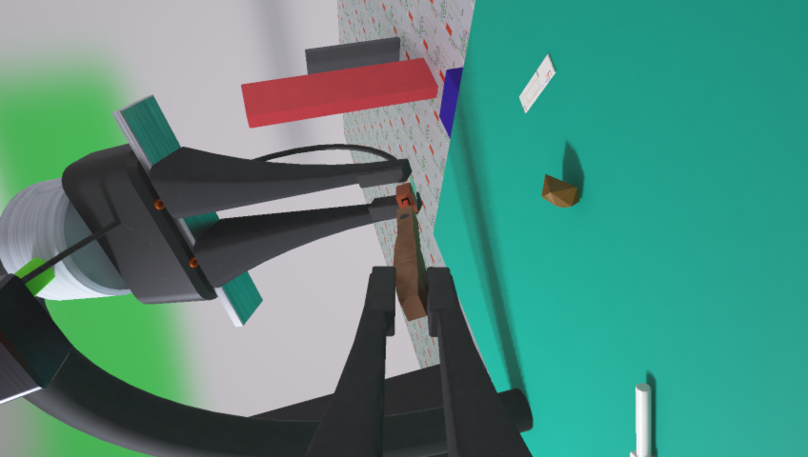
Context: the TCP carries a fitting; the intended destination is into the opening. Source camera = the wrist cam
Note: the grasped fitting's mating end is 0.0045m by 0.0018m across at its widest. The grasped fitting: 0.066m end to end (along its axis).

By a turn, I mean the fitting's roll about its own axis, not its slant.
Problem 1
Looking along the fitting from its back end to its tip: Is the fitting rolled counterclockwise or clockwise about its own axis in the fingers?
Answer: counterclockwise
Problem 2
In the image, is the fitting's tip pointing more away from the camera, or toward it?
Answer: away
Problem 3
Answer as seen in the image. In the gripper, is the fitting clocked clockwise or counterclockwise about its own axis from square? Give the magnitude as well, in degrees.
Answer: counterclockwise, 21°
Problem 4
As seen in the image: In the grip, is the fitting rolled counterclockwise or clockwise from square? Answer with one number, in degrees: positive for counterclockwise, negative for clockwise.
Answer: 21
